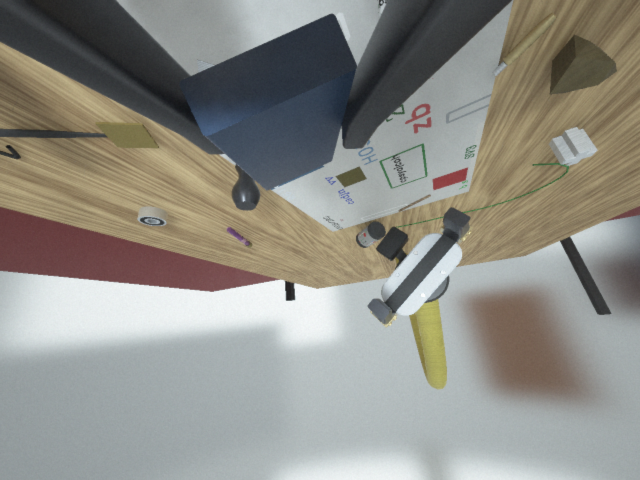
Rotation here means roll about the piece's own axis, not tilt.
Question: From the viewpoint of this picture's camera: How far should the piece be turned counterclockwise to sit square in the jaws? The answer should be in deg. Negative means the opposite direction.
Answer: -22
